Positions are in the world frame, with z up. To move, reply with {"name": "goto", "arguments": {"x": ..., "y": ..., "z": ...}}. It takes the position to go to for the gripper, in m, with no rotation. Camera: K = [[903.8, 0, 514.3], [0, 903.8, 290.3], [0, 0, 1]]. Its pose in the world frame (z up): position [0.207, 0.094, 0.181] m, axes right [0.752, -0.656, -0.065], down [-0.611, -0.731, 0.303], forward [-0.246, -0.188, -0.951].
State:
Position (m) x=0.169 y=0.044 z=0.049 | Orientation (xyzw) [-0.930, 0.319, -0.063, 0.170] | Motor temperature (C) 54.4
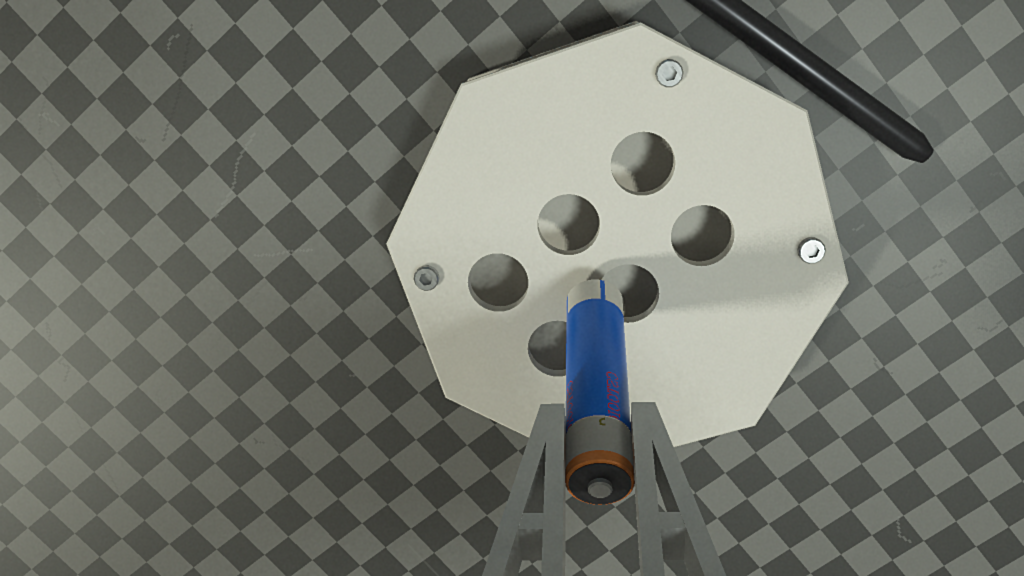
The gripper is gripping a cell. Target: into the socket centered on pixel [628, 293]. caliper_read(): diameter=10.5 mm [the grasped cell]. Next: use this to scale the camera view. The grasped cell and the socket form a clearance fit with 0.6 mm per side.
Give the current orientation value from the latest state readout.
[-0.930, 0.319, -0.063, 0.170]

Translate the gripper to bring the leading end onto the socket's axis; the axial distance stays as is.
{"name": "goto", "arguments": {"x": 0.174, "y": 0.040, "z": 0.049}}
